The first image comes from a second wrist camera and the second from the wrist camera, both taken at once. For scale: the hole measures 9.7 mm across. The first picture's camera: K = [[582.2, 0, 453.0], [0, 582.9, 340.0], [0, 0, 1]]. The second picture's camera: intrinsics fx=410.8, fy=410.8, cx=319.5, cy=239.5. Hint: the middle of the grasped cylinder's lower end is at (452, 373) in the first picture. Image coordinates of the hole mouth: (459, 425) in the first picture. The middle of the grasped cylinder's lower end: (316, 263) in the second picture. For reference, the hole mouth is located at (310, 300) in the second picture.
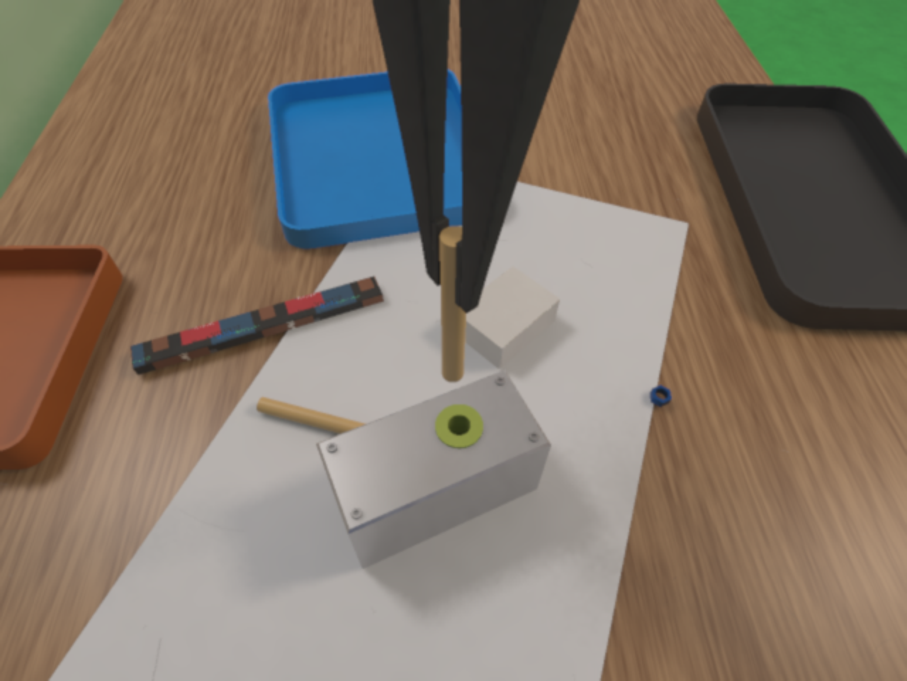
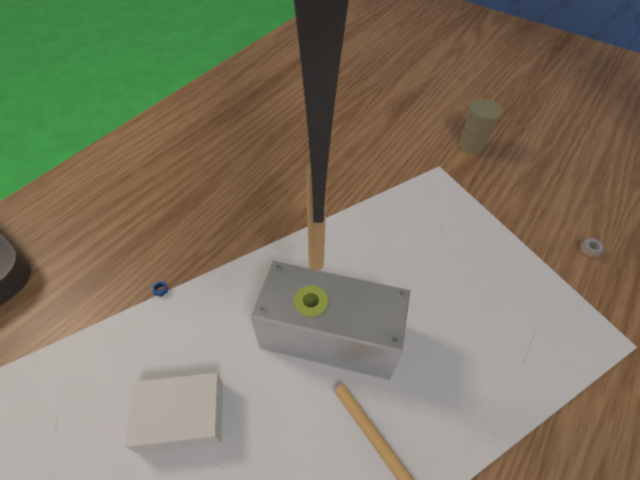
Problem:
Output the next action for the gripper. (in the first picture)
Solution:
Move the grasped cylinder 3 mm right and 1 mm farther from the camera. Then push it straight in.
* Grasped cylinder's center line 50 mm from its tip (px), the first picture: (454, 278)
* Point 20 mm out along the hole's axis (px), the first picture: (460, 400)
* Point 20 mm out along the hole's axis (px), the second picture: (310, 282)
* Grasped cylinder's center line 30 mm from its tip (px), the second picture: (316, 227)
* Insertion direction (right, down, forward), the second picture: [-0.01, 0.59, 0.80]
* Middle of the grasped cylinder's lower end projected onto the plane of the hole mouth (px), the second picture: (316, 301)
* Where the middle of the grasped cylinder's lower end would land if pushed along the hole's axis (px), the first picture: (451, 427)
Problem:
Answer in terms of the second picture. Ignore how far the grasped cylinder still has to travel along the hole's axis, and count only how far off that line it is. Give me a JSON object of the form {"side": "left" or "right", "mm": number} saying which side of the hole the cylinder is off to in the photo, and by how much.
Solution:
{"side": "right", "mm": 3}
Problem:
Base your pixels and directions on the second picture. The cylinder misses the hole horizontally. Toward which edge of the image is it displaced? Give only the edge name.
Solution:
right
